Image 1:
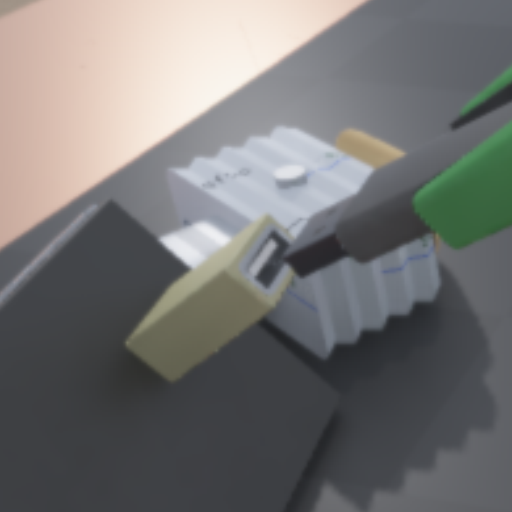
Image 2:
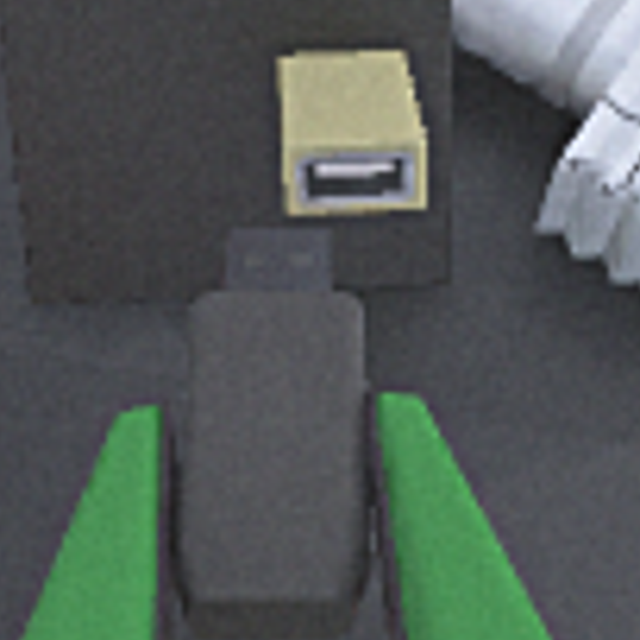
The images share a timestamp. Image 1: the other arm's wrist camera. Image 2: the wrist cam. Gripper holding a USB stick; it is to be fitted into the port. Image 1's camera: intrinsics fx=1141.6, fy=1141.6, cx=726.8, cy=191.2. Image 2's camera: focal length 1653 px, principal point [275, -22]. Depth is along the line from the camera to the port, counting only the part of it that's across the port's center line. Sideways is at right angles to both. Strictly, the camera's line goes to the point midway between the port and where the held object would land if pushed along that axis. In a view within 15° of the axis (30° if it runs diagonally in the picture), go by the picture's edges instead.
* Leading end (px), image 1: [306, 246]
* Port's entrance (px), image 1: [270, 258]
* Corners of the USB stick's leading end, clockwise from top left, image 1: [311, 214], [330, 235], [299, 280], [280, 258]
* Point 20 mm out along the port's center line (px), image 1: [354, 195]
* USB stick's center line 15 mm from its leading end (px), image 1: [382, 209]
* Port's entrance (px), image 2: [355, 178]
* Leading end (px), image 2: [279, 242]
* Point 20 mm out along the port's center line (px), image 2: [369, 267]
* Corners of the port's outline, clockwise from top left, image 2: [304, 163], [405, 158], [405, 193], [305, 198]
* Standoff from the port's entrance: 14 mm
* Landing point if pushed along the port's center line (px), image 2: [275, 180]
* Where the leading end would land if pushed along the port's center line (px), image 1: [244, 292]
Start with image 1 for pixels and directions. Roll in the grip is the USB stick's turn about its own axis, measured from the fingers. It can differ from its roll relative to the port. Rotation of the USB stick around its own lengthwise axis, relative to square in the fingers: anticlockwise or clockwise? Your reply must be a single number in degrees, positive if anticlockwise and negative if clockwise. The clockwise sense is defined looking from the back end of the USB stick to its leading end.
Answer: 0
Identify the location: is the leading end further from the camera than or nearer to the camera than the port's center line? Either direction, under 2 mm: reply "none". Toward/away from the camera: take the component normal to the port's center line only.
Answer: Nearer
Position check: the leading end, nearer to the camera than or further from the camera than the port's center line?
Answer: Nearer
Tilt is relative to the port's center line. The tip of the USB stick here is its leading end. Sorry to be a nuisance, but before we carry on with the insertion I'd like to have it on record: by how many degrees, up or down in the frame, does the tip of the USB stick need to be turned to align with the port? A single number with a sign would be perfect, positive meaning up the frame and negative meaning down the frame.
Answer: -9°
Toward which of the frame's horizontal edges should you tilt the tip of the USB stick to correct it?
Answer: Toward the bottom edge
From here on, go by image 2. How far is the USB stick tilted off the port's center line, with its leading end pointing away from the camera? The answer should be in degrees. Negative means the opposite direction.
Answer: -8
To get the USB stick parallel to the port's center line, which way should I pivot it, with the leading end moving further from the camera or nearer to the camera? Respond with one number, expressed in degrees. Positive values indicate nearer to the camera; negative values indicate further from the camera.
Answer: -8
